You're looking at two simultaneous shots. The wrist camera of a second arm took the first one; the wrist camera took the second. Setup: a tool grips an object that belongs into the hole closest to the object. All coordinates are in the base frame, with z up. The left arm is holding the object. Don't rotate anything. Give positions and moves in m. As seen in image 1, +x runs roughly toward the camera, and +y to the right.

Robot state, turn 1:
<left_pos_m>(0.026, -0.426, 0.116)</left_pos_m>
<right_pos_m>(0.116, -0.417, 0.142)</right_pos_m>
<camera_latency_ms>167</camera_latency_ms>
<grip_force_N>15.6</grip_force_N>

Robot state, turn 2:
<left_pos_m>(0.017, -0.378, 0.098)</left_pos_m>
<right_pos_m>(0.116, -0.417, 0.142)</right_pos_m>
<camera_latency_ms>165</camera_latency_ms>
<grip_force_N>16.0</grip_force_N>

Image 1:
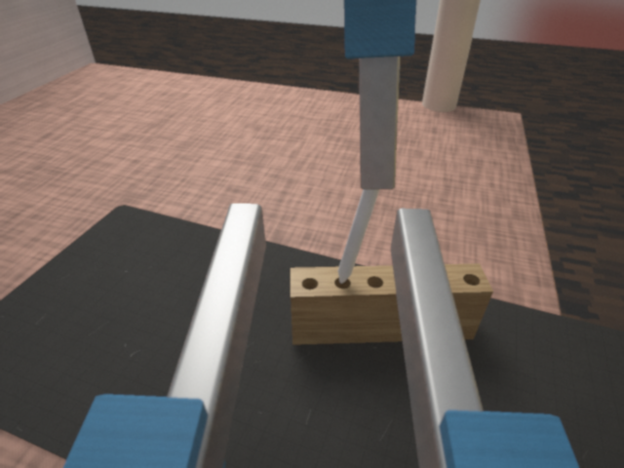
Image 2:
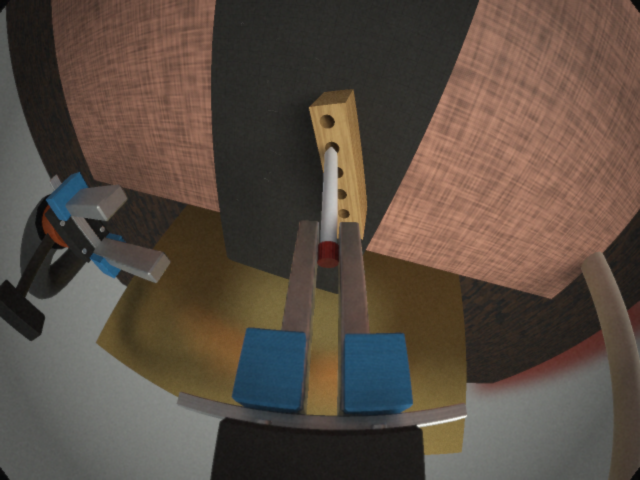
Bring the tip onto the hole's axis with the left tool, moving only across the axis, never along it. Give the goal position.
(0.016, -0.377, 0.098)
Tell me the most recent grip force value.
16.0 N
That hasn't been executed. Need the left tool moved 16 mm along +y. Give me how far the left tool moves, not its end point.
(0.000, 0.016, 0.000)
